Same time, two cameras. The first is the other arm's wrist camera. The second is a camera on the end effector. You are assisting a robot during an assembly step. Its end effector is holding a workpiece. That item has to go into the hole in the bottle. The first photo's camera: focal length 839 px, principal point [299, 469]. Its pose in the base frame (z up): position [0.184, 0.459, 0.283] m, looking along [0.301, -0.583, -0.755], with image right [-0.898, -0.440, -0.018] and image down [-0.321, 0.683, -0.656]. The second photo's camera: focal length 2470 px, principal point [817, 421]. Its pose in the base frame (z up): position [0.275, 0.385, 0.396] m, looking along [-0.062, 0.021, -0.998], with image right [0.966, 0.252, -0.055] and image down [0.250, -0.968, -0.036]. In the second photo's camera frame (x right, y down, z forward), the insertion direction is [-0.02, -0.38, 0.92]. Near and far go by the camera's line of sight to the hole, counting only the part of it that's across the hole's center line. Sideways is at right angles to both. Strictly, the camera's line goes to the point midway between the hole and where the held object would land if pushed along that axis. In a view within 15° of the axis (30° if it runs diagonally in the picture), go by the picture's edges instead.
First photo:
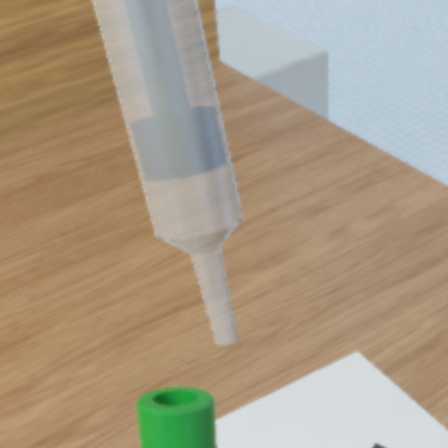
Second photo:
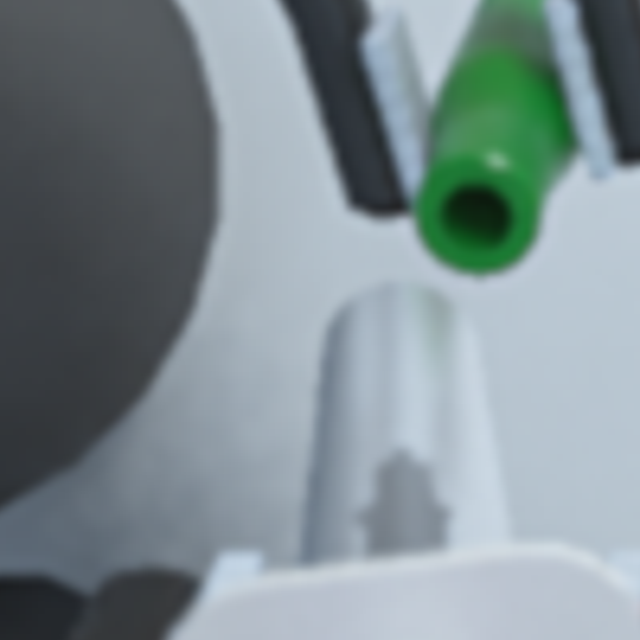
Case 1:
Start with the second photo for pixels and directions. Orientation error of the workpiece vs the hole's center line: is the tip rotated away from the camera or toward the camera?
Away
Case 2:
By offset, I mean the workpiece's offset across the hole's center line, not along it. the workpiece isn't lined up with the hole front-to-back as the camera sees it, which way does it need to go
forward, toward the camera
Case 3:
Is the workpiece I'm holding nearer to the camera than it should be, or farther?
It's farther than it should be.
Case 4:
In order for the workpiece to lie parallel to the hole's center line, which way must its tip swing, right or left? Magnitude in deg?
Right, 5 degrees
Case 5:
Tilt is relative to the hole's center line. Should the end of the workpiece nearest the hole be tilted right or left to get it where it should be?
right
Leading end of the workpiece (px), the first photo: [227, 340]
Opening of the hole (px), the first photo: [175, 398]
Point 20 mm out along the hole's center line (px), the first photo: [164, 238]
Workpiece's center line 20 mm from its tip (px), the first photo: [189, 184]
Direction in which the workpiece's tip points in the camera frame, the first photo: [0.18, 0.85, 0.50]
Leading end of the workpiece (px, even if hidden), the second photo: [398, 314]
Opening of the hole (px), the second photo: [476, 217]
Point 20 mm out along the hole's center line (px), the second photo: [446, 305]
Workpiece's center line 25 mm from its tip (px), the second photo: [401, 389]
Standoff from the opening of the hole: 6.4 mm
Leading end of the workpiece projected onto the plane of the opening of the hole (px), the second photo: [409, 286]
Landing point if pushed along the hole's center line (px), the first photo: [229, 387]
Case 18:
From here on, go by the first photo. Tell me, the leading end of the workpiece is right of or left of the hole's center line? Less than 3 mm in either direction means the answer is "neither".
Right
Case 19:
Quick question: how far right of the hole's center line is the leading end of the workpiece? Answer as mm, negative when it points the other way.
7.0
